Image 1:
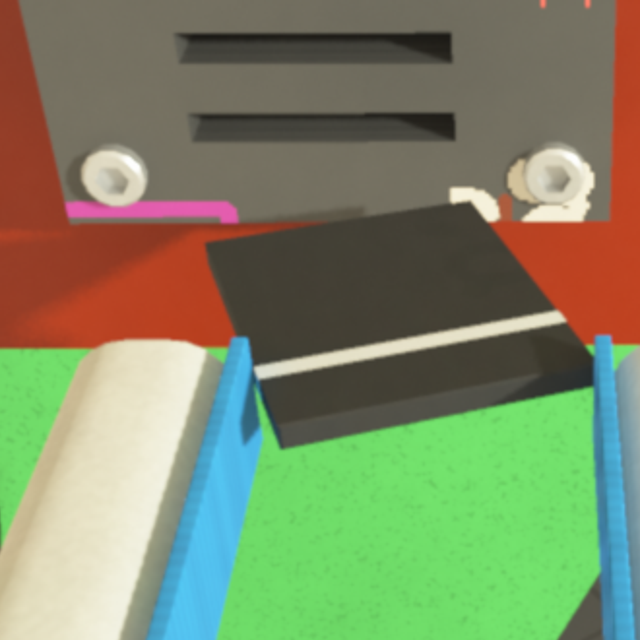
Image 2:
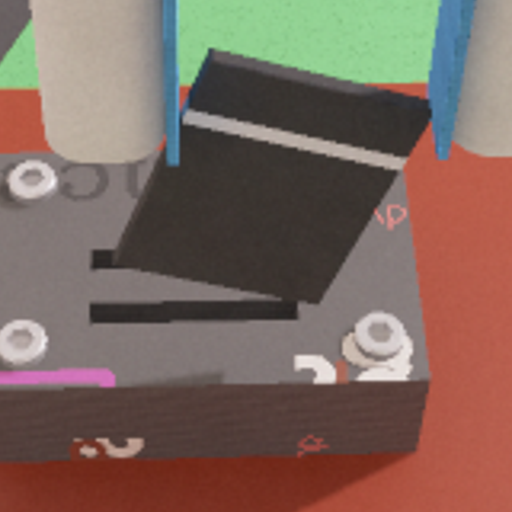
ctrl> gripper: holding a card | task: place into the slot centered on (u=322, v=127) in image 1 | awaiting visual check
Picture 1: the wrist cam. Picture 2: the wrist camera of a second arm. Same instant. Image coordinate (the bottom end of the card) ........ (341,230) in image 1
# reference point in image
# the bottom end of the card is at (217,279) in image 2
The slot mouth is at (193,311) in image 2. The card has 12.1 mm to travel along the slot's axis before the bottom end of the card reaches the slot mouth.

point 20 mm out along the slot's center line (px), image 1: (296,235)
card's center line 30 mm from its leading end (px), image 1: (436,392)
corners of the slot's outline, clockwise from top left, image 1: (186,113), (454,112), (456,141), (191,142)
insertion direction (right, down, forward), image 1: [-0.02, -0.63, 0.78]
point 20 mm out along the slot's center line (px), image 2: (192,208)
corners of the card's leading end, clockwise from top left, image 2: (113,252), (316,292), (317,306), (113,267)
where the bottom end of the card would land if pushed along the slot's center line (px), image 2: (216,339)
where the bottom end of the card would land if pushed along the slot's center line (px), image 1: (354,166)

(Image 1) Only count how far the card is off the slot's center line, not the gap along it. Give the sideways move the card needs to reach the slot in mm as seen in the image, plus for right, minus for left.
-3.6 mm

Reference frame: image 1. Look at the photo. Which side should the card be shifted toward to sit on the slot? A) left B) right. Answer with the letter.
A

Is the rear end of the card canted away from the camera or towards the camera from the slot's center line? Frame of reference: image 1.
towards

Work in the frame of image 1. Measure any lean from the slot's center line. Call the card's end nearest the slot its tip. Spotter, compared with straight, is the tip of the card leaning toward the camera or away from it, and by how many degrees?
Away from the camera, 10.5°

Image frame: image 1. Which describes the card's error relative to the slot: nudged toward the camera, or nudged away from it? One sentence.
It's nudged away from the camera.

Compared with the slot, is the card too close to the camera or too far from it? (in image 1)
Too far

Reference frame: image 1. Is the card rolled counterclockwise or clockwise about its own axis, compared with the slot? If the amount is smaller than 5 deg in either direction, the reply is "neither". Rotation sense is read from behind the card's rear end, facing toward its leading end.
neither

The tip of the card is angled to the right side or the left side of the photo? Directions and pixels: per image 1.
It is angled to the left side.

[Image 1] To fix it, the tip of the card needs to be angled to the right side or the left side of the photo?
It needs to be angled to the right side.
